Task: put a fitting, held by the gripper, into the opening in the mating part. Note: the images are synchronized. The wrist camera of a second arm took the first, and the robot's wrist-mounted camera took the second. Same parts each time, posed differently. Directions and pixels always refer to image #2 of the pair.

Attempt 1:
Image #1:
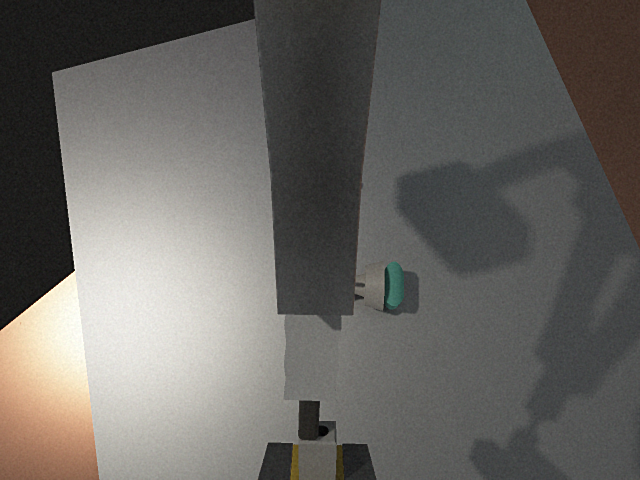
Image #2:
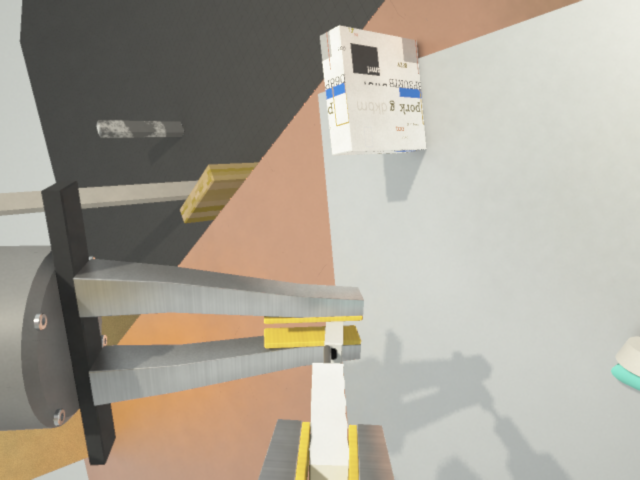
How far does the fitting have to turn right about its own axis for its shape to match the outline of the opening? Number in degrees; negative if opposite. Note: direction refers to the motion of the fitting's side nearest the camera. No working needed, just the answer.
0

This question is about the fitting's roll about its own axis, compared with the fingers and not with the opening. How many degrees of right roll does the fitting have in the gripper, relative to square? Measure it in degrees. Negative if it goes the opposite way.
0

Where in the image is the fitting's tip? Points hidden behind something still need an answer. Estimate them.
x=327, y=350

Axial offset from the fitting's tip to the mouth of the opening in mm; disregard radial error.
1 mm

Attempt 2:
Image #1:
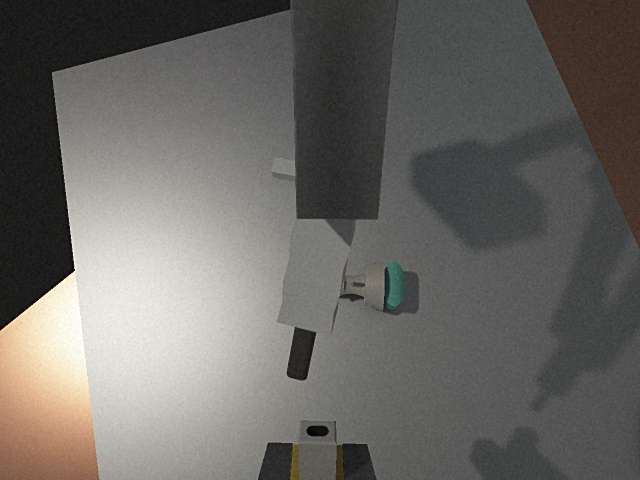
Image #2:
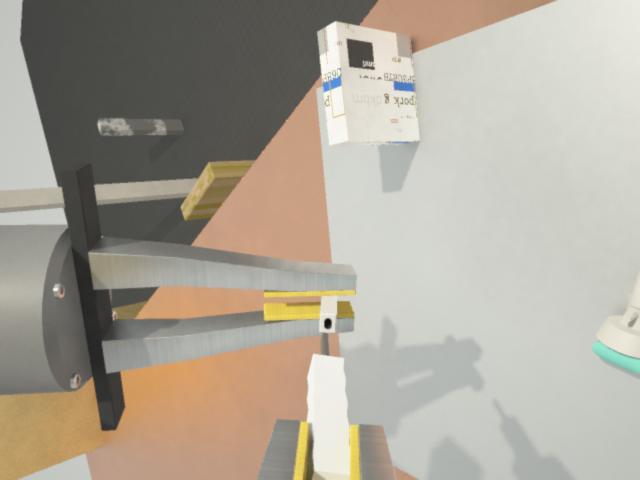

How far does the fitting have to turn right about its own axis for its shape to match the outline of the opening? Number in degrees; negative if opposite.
-10

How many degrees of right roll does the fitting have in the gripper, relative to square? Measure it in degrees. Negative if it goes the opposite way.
10

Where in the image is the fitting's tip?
x=324, y=337

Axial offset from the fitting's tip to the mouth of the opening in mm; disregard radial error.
16 mm

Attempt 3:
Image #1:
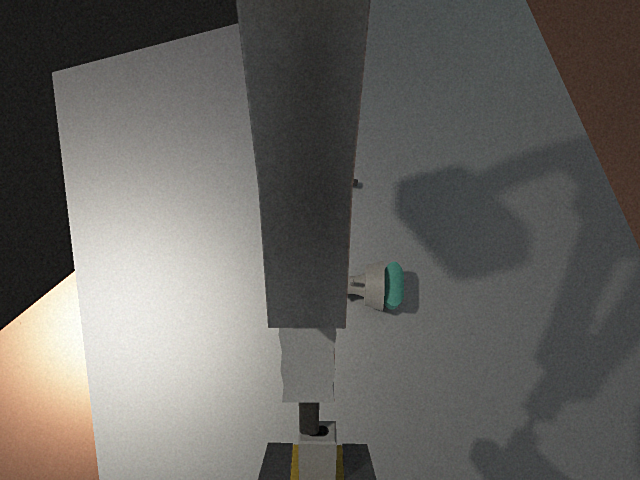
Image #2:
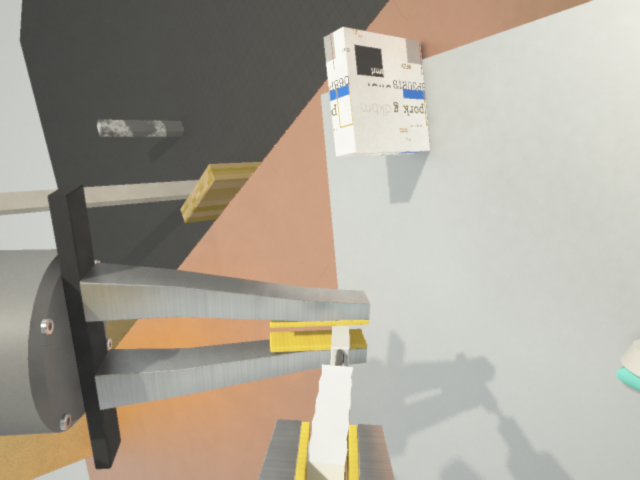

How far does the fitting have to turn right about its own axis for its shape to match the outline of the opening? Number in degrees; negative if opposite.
0

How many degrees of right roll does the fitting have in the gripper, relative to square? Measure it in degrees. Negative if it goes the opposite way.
0

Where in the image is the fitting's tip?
x=339, y=354

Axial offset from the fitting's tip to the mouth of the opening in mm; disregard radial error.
0 mm

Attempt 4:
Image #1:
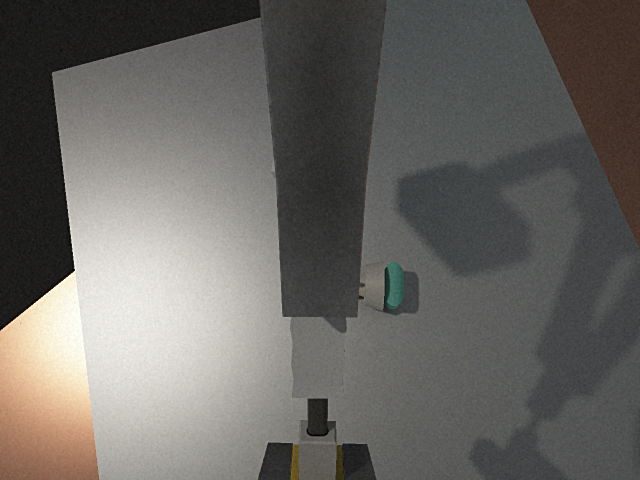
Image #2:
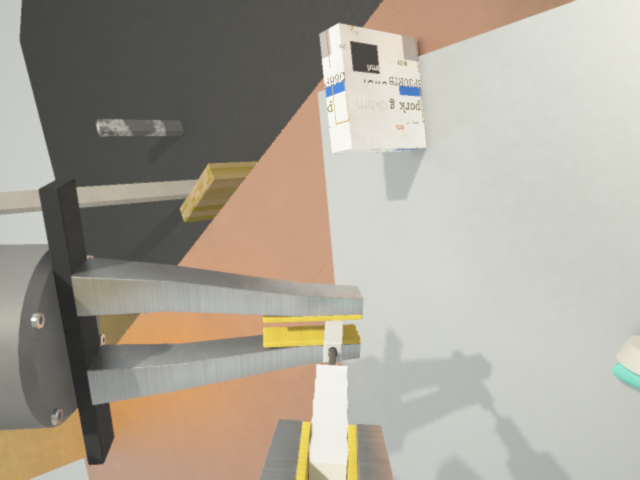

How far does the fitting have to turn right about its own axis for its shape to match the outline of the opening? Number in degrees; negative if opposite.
0

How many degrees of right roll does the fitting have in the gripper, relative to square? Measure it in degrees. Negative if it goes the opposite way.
0

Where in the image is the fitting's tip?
x=332, y=353

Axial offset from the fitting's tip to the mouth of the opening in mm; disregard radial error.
0 mm

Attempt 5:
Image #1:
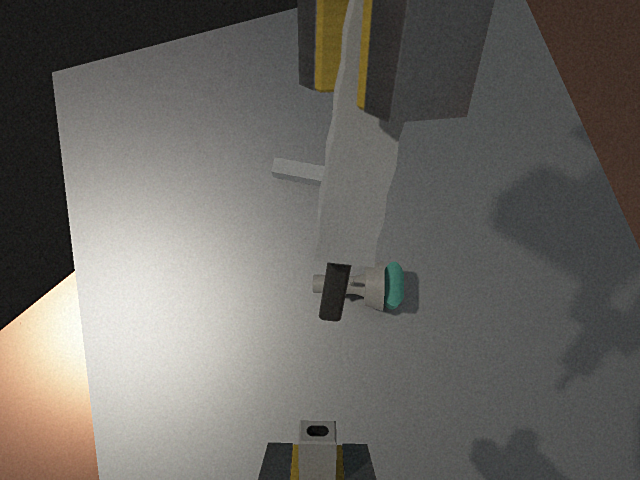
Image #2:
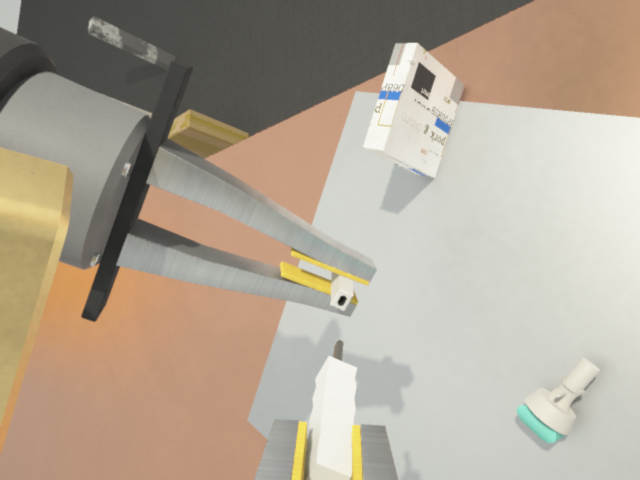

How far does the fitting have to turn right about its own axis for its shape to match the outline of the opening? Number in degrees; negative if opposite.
2

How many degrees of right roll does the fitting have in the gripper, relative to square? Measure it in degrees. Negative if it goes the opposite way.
23

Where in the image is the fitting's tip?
x=338, y=344

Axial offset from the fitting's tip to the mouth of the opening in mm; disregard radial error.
29 mm

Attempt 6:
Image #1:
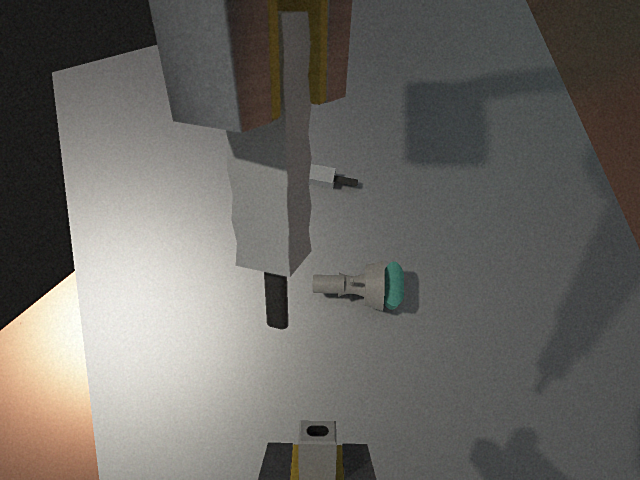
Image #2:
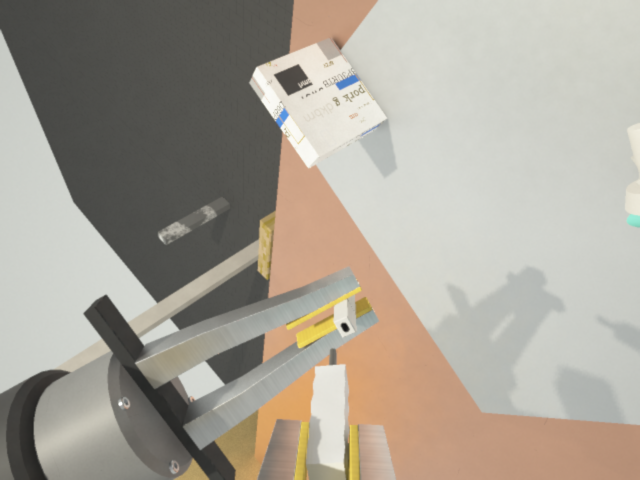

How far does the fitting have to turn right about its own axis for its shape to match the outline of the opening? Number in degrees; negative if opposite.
-20

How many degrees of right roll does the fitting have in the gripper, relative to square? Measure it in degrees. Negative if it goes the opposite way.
-9

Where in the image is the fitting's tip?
x=333, y=353

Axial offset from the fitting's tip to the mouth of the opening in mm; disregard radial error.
28 mm
